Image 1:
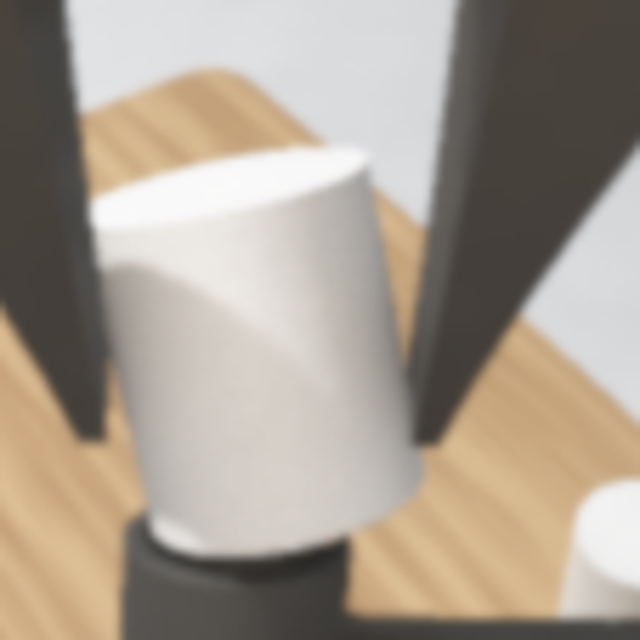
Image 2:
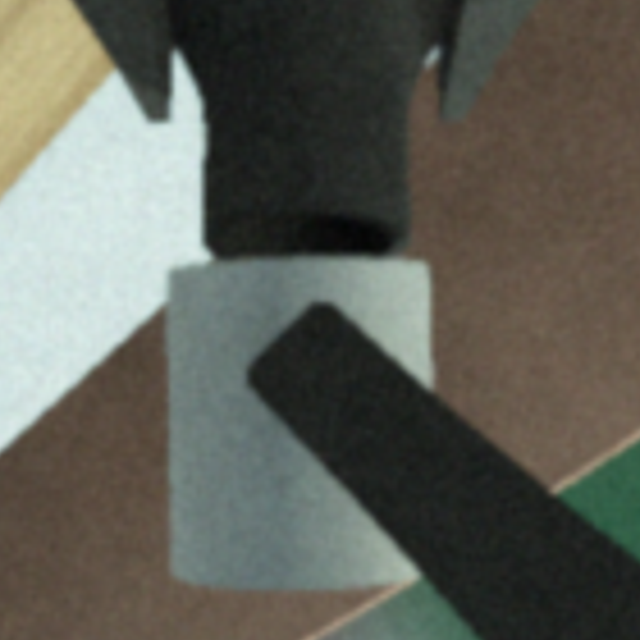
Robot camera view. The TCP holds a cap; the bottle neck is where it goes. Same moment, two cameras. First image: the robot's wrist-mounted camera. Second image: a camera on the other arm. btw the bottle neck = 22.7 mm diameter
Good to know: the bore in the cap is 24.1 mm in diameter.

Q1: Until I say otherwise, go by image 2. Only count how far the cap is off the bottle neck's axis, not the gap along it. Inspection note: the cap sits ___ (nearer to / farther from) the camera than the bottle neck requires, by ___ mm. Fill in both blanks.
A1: Nearer to, 4.5 mm
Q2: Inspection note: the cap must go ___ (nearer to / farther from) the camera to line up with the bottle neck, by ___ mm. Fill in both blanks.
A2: Farther from, 4.5 mm
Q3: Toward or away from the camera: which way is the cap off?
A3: Toward the camera
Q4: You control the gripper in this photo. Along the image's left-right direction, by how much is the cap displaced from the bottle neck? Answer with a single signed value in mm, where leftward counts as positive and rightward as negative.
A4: +0.9 mm
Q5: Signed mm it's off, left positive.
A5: 0.9 mm
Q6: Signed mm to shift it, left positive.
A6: -0.9 mm
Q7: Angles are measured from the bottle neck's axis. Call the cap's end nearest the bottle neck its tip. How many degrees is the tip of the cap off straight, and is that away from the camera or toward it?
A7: 15°, toward the camera
